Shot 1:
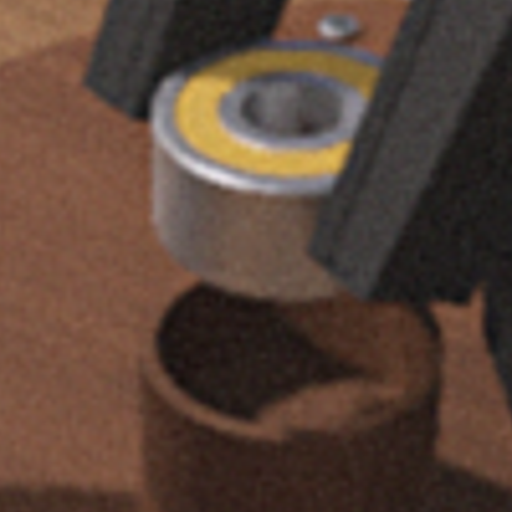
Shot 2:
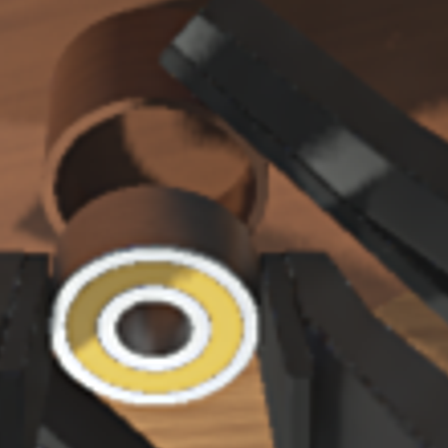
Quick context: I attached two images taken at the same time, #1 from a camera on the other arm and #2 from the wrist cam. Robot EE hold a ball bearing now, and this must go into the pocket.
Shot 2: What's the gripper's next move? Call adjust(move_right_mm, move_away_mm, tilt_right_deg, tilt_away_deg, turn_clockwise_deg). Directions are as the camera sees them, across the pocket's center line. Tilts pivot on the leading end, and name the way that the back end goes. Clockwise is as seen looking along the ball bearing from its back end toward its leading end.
adjust(-0.2, -0.2, 0, 0, 0)
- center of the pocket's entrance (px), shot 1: [291, 340]
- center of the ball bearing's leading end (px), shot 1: [292, 216]
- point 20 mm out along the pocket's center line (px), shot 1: [295, 115]
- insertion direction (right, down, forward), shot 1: [0.00, 0.82, 0.57]
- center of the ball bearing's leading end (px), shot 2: [155, 266]
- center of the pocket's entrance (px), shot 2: [155, 191]
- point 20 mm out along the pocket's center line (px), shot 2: [152, 322]
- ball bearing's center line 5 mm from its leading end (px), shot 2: [154, 300]
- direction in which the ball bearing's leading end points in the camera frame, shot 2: [0.01, -0.64, 0.77]
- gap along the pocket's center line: 11.6 mm
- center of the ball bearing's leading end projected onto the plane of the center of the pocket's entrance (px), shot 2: [156, 193]
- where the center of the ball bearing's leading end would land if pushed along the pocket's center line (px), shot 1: [290, 342]
